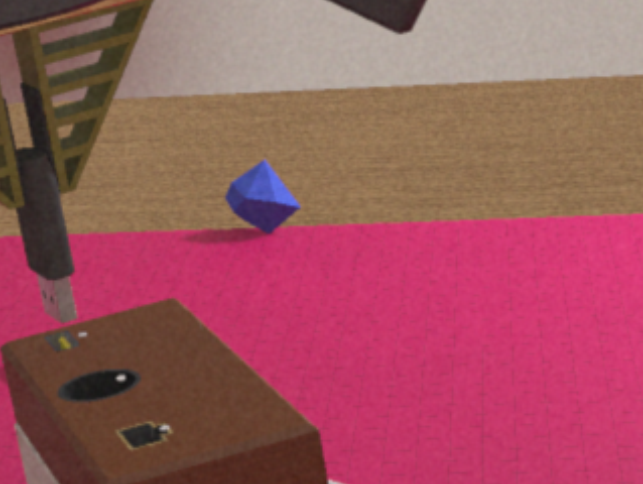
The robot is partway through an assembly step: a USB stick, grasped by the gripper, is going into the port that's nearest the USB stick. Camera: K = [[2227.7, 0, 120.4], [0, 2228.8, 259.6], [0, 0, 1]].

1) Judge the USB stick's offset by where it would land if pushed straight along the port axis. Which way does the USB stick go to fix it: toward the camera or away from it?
Away from the camera, 5.0 mm.
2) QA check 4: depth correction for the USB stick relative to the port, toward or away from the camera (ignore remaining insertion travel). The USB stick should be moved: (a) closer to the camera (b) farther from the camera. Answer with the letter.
b
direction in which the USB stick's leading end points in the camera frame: [0.19, 0.94, 0.29]
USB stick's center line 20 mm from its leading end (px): (45, 240)
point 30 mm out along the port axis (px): (38, 228)
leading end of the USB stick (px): (61, 316)
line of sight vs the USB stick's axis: 72°
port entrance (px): (62, 341)
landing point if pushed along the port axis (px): (67, 346)
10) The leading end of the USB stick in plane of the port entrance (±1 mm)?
no
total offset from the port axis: 5.1 mm
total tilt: 0°
